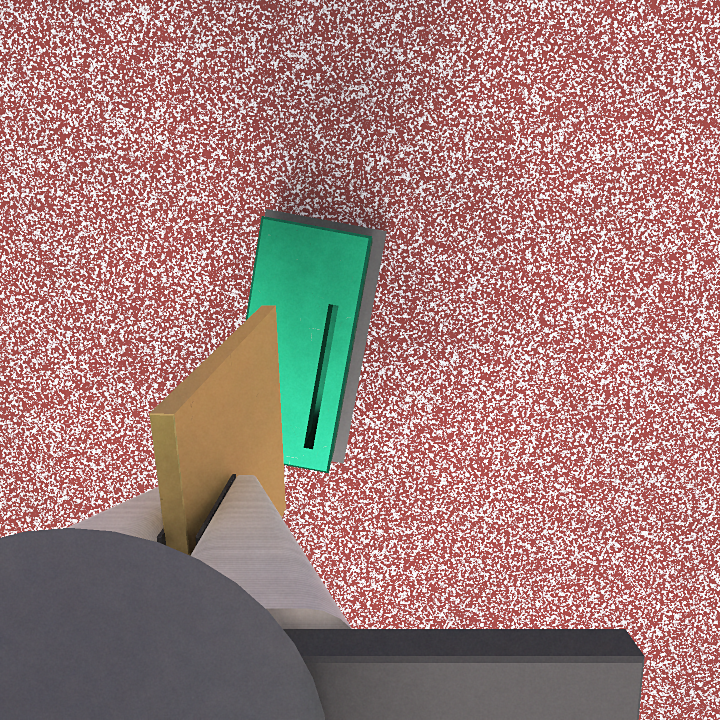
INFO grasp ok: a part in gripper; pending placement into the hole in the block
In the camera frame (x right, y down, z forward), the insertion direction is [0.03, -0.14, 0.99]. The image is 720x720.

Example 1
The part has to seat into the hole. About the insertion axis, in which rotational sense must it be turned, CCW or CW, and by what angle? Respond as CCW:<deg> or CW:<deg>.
CW:10
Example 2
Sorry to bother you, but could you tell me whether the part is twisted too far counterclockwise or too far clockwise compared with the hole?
Counterclockwise
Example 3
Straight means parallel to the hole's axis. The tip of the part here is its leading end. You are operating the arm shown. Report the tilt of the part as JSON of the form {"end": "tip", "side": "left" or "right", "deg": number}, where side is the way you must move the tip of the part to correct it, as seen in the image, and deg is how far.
{"end": "tip", "side": "left", "deg": 2}
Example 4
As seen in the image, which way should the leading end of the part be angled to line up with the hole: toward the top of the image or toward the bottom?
bottom
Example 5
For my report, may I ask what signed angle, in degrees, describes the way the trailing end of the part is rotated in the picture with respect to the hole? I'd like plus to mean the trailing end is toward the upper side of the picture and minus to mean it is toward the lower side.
-10°
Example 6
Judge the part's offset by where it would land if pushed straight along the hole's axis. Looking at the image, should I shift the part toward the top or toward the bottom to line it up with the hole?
Shift it toward the bottom of the image.
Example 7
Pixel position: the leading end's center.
(274,411)
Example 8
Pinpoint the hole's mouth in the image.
(320,378)
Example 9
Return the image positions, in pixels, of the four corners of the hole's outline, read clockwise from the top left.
(328,303), (338,305), (313,449), (303,447)
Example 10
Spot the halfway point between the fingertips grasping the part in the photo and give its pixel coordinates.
(220,510)
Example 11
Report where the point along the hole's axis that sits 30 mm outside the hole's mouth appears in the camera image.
(313,390)
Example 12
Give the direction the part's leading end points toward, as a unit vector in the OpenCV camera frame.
[0.07, -0.31, 0.95]
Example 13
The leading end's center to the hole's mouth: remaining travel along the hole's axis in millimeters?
Can't tell exactly when looking along the axis: probably 80 to 108 mm. A look from the side would settle it.
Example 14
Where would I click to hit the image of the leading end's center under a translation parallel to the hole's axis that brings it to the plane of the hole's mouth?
(307,368)
